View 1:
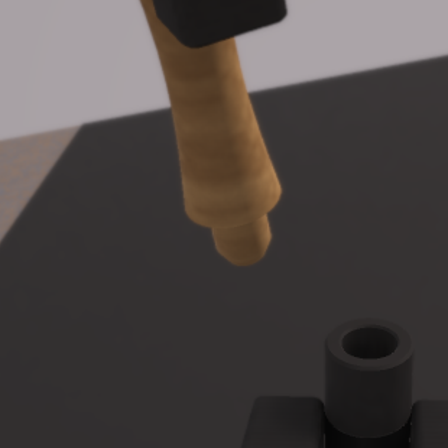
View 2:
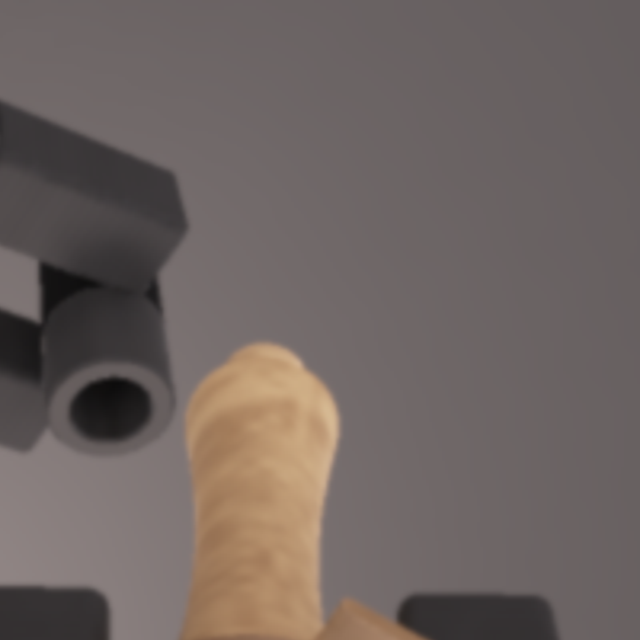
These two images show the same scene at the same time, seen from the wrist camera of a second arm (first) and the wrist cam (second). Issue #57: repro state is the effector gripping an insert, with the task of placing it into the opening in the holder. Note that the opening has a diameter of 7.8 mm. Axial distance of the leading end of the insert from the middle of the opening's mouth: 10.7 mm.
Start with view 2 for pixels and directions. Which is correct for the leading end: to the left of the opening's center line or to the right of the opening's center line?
right
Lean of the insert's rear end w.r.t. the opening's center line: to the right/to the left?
left
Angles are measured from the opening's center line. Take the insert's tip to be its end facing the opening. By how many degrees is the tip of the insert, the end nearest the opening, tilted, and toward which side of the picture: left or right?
8° to the right
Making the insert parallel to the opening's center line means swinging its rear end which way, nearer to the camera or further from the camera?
further
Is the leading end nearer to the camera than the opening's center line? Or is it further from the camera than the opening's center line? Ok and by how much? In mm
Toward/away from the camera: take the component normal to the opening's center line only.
nearer, 10.9 mm
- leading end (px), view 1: (246, 253)
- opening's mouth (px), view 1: (369, 341)
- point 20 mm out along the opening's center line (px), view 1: (372, 209)
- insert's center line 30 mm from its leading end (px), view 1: (200, 63)
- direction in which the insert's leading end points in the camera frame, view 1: [0.08, 0.82, 0.56]
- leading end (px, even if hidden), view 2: (263, 370)
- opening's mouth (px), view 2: (111, 410)
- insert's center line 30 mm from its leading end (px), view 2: (255, 565)
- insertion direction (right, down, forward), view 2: [-0.17, -0.48, 0.86]
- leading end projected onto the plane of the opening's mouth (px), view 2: (247, 296)
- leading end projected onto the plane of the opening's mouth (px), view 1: (249, 320)
